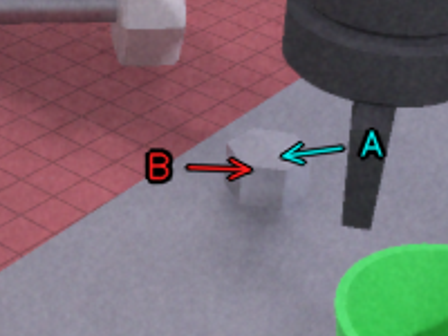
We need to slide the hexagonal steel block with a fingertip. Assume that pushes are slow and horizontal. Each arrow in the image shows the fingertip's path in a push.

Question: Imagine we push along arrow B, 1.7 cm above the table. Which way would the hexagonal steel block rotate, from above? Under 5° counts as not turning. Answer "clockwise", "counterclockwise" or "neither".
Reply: counterclockwise
